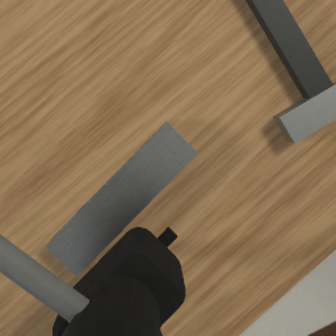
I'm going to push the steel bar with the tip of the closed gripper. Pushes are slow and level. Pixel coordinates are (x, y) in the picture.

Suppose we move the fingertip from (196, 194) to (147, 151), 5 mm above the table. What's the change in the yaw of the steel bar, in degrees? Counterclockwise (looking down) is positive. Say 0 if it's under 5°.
22
